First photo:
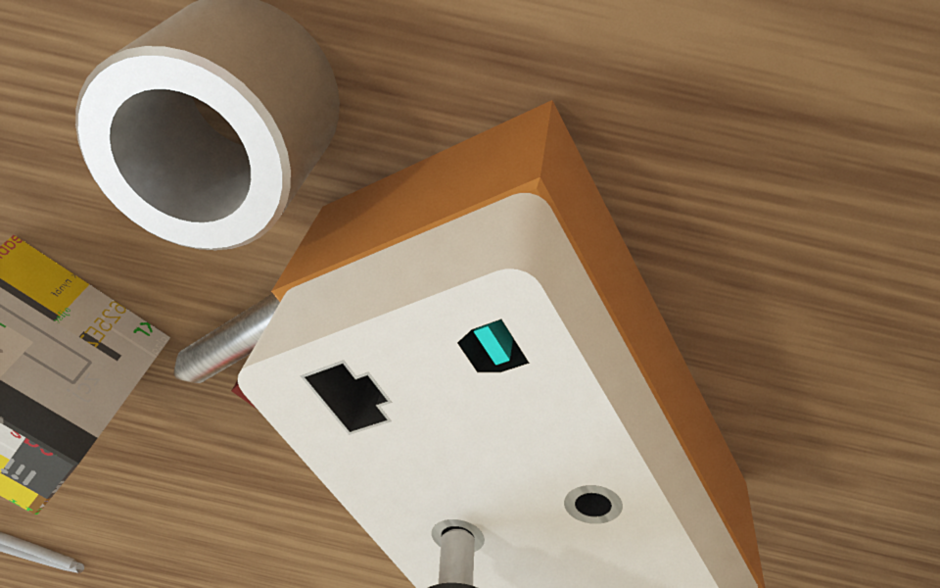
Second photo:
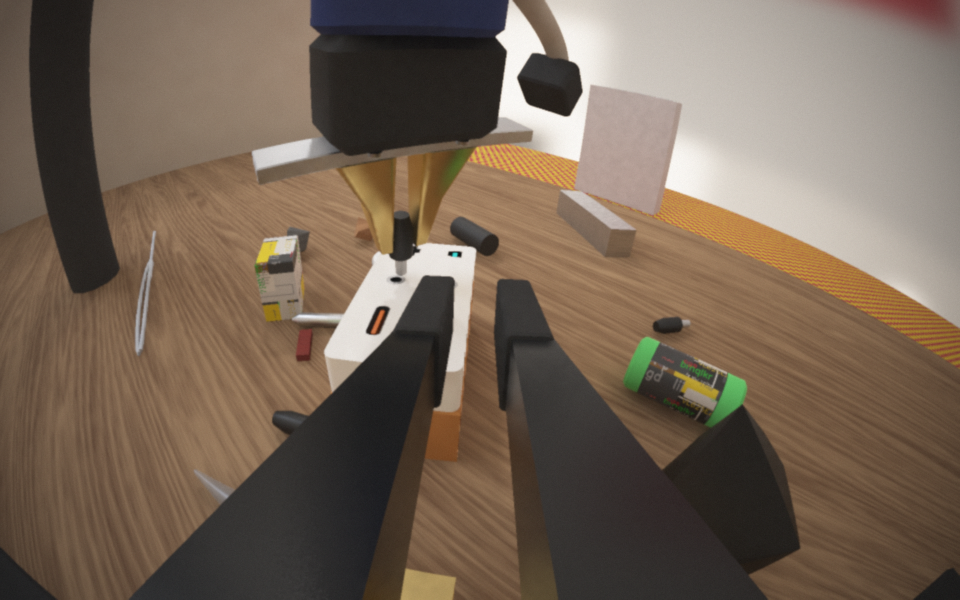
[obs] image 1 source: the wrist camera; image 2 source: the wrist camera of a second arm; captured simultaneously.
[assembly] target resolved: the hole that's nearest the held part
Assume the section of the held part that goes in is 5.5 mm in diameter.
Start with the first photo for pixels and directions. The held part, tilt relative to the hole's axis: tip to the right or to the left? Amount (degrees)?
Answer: 7° left
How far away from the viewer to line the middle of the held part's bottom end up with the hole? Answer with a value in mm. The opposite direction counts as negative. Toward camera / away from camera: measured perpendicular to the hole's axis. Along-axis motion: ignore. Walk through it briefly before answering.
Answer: The first photo: tip at (458, 535), hole at (457, 536)
The second photo: tip at (401, 273), hole at (395, 279)
Let g be the gap along the axis, d the offset away from the first photo's camera, and s the offset to the right in the first photo
s ≈ 0.0 mm
In the first photo it looks -0.3 mm out along the axis: 0.8 g + 0.59 d = -0.3
In the second photo it looks 2.9 mm out along the axis: 0.88 g - 0.31 d - 0.36 s = 2.9
Solving: g = 2.1 mm, d = -3.4 mm
So: 3.4
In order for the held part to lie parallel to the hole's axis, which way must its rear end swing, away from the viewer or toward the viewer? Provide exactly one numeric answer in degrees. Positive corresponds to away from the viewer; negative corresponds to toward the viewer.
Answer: -7
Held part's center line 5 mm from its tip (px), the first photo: (456, 563)
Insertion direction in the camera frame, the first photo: [0.14, -0.58, 0.80]
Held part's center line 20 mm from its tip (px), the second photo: (400, 237)
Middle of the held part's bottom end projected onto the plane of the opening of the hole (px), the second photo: (401, 277)
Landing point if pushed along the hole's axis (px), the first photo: (460, 524)
